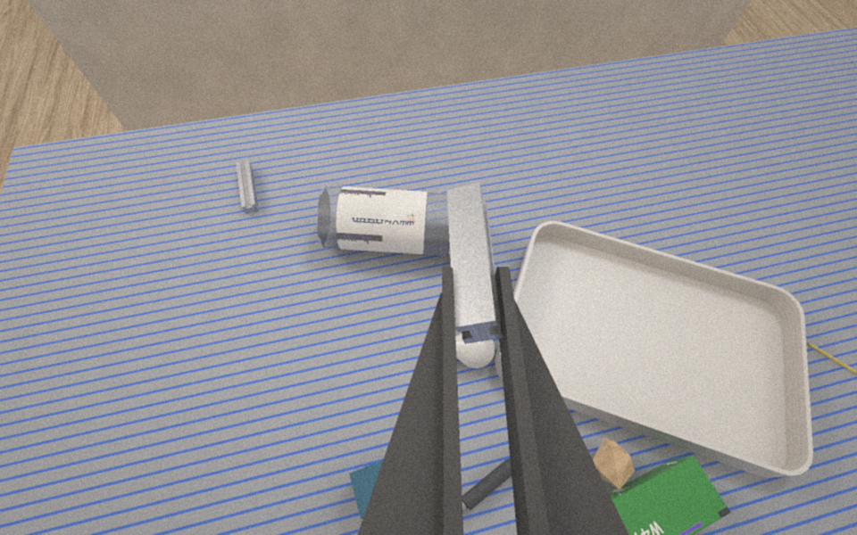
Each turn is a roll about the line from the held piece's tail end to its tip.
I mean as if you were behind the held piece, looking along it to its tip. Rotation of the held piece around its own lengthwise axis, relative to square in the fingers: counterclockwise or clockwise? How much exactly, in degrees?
19° counterclockwise
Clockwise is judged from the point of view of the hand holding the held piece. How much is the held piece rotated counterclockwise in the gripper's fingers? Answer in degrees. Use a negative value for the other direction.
+19
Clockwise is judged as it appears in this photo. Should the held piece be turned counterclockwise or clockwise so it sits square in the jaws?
Clockwise
